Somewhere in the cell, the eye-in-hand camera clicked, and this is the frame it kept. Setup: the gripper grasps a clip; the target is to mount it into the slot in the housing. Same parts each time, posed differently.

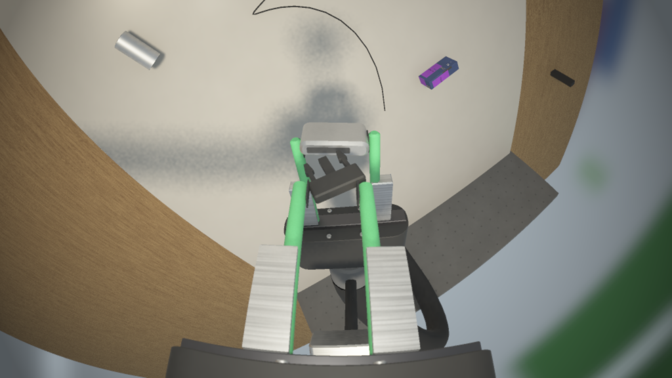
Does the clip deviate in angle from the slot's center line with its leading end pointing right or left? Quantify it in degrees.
22° left
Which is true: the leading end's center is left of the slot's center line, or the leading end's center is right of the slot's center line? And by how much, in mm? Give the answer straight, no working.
4.0 mm left
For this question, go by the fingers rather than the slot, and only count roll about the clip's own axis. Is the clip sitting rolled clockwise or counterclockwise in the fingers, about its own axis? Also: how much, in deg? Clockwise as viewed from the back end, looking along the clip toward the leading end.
13° counterclockwise
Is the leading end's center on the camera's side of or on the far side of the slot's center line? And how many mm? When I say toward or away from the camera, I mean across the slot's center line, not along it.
2.9 mm to the far side
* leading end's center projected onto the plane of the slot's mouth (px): (322, 153)
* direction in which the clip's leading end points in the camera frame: [-0.37, -0.63, 0.68]

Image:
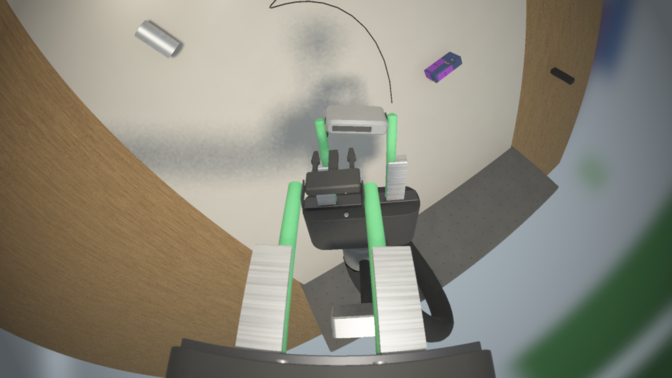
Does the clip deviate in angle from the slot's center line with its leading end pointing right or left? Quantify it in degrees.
1° right
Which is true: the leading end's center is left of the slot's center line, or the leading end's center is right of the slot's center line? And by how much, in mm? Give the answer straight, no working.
14.3 mm left
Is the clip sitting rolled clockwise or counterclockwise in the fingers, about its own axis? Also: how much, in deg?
9° counterclockwise
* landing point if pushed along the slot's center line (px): (333, 129)
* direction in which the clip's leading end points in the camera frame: [0.01, -0.79, 0.61]

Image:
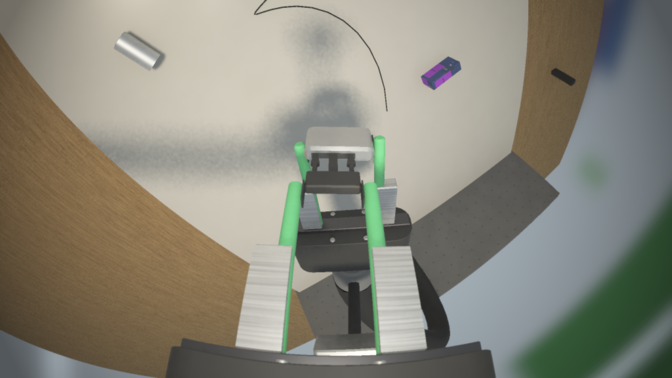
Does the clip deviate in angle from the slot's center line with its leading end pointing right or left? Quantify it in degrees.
0°
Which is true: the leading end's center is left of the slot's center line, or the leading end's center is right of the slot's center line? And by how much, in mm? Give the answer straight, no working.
0.0 mm
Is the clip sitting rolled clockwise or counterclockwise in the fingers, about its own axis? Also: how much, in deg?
0°
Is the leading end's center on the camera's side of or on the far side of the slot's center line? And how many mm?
0.0 mm
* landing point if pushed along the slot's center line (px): (333, 155)
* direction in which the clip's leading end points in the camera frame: [0.00, -0.70, 0.71]

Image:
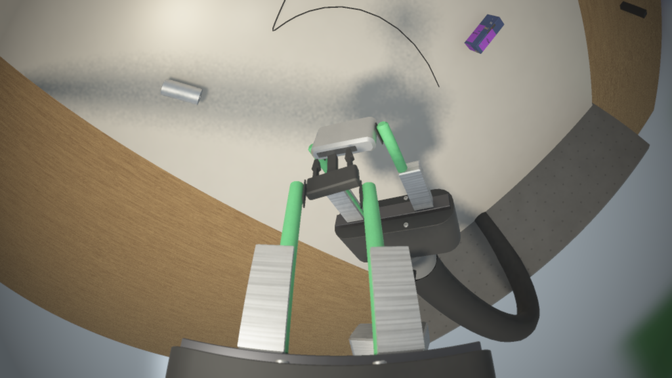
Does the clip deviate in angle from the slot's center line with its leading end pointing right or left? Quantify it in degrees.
8° left
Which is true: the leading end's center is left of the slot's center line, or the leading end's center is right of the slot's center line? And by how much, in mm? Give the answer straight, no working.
1.8 mm left
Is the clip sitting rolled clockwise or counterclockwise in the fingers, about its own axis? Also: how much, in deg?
23° counterclockwise
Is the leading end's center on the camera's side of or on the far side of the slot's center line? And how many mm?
2.6 mm to the camera's side
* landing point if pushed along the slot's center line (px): (334, 148)
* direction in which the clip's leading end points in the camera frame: [0.00, -0.70, 0.71]

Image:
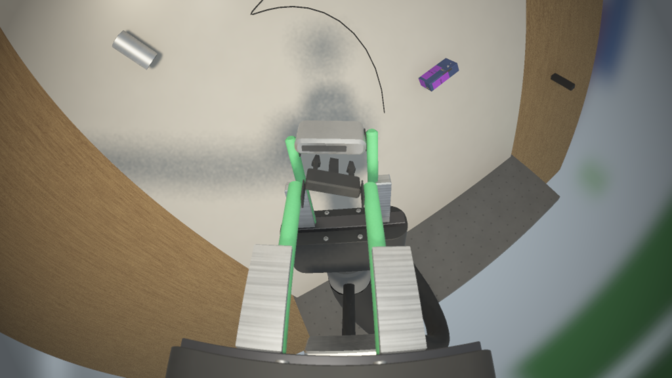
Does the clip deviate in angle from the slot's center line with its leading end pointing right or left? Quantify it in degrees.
1° right
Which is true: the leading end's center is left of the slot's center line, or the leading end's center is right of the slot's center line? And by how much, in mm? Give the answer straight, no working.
7.4 mm right
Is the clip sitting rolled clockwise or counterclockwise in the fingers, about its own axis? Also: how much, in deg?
11° clockwise
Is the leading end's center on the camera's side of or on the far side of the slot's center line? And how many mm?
9.6 mm to the far side
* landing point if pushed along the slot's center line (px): (333, 159)
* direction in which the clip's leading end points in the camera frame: [0.01, -0.61, 0.79]

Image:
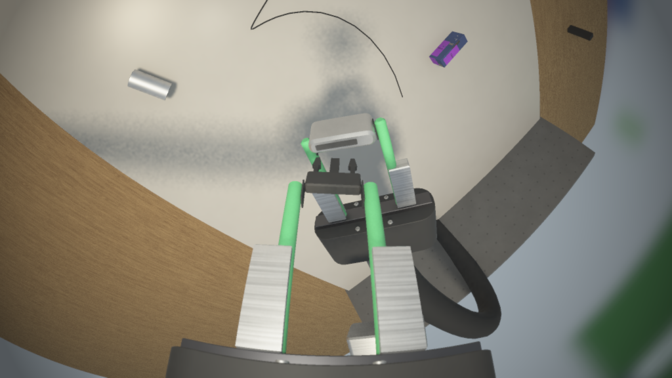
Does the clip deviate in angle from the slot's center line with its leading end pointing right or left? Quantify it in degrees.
2° right
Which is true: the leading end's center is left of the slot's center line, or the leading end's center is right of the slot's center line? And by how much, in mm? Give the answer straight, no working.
0.5 mm left
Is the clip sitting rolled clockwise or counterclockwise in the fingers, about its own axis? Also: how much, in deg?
0°
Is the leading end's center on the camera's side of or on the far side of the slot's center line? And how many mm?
5.5 mm to the far side
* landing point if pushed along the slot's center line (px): (335, 150)
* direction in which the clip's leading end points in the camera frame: [0.05, -0.61, 0.79]

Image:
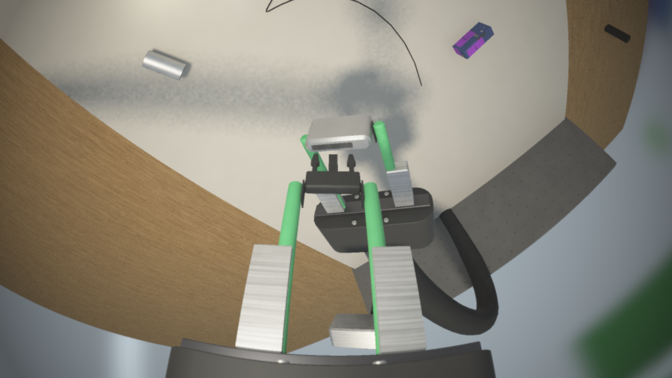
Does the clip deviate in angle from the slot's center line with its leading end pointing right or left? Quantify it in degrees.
6° left
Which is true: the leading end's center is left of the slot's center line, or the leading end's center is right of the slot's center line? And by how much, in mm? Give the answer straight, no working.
2.5 mm right
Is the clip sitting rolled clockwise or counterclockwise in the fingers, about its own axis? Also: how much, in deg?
0°
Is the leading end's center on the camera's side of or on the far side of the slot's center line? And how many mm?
1.2 mm to the camera's side
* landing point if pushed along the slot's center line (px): (335, 145)
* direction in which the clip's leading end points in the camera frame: [0.00, -0.70, 0.71]

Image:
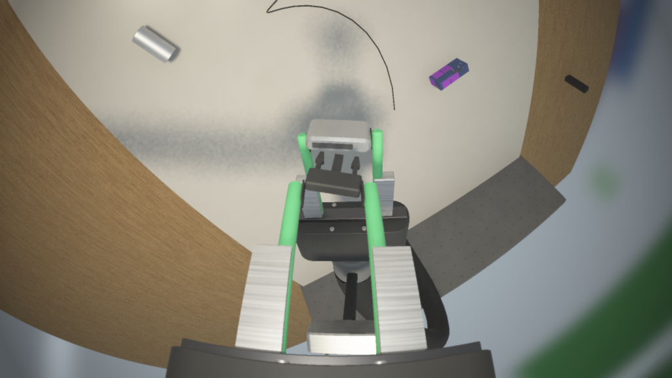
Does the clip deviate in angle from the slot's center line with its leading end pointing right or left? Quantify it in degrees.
5° right
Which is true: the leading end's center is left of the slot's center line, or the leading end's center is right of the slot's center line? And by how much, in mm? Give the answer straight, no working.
5.8 mm right
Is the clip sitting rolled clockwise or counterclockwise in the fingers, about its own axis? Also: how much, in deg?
3° clockwise
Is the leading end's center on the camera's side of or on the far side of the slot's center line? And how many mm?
2.9 mm to the camera's side
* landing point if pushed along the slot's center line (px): (340, 143)
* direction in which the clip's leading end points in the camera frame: [0.14, -0.70, 0.70]
